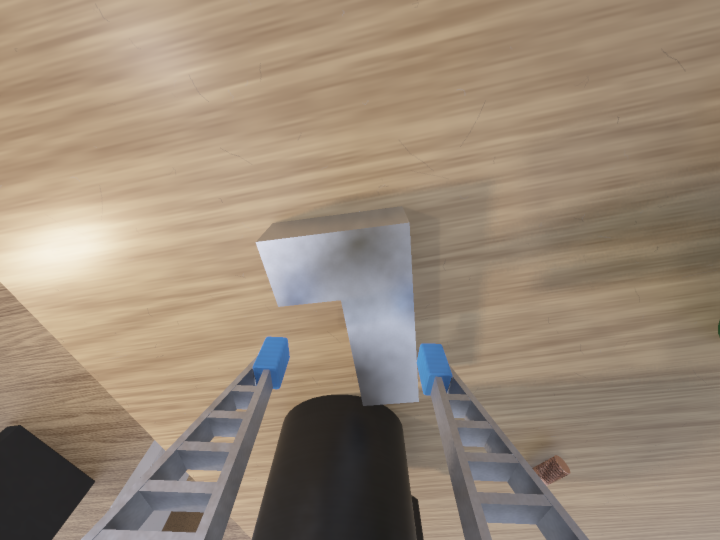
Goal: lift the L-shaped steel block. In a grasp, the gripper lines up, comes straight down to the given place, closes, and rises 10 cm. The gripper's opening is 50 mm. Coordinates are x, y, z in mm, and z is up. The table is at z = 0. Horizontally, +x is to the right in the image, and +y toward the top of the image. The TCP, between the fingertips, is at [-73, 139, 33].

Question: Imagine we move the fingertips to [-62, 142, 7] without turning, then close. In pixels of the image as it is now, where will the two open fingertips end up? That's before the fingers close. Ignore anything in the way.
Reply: [325, 303] and [432, 307]

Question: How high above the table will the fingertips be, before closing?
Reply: 7 mm

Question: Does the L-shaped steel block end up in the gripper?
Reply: Yes
